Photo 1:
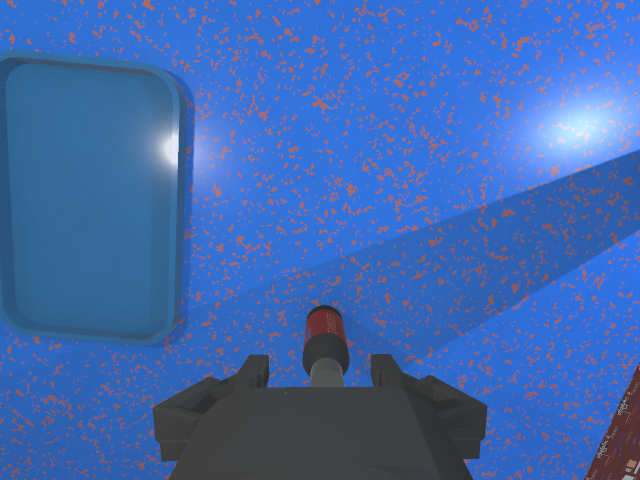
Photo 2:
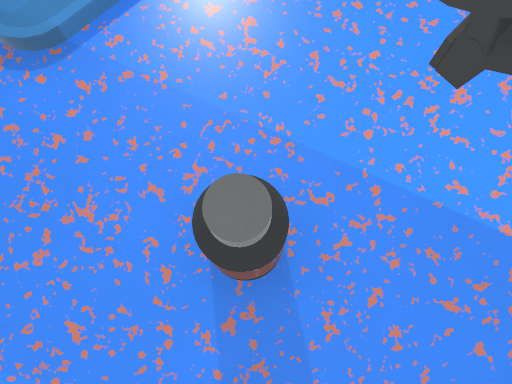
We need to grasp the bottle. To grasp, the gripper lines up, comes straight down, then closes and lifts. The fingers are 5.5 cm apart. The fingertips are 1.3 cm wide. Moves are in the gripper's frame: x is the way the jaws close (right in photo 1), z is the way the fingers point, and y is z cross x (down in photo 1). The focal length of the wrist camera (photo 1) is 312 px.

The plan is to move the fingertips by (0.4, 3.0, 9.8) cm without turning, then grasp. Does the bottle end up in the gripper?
No.

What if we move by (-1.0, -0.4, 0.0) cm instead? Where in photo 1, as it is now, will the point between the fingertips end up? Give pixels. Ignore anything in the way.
(301, 358)

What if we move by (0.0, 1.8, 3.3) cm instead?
(319, 362)

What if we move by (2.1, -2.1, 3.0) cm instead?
(353, 307)

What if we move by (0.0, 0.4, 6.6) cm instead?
(319, 322)

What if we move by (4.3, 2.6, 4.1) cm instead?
(382, 367)

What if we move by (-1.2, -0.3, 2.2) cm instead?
(300, 341)

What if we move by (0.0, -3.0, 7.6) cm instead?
(319, 275)
